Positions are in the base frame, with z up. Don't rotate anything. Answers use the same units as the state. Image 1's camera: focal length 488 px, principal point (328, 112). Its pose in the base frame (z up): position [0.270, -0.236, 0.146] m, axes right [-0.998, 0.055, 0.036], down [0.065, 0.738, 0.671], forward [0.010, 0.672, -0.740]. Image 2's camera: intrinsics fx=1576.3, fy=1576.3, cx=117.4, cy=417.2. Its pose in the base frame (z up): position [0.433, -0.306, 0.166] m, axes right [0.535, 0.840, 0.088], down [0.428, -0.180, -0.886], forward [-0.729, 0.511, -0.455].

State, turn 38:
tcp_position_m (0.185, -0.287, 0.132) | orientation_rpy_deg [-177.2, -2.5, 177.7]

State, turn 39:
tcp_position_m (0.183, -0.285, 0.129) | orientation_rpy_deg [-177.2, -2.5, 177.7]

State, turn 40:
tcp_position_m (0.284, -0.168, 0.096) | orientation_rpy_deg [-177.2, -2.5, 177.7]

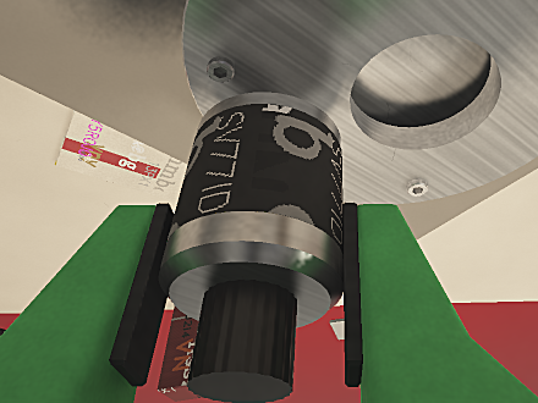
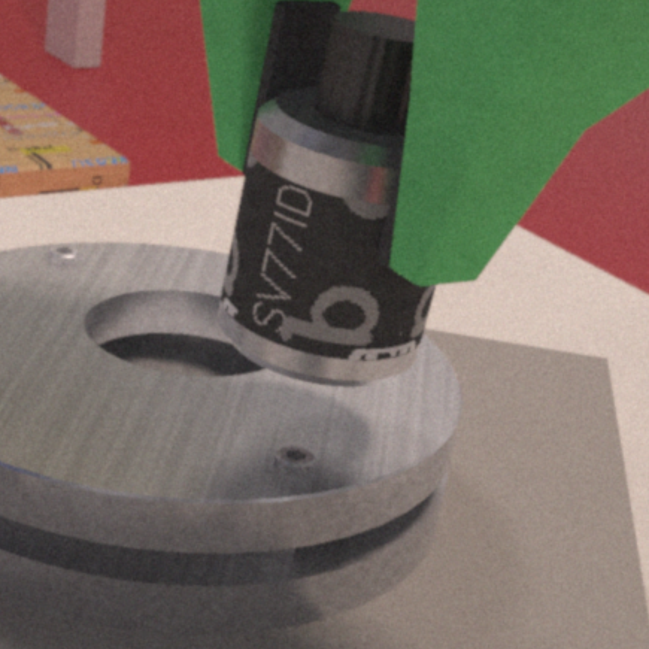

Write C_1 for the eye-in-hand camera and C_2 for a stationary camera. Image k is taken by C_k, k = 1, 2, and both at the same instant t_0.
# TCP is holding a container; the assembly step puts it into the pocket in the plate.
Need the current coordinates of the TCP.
(0.284, -0.168, 0.096)
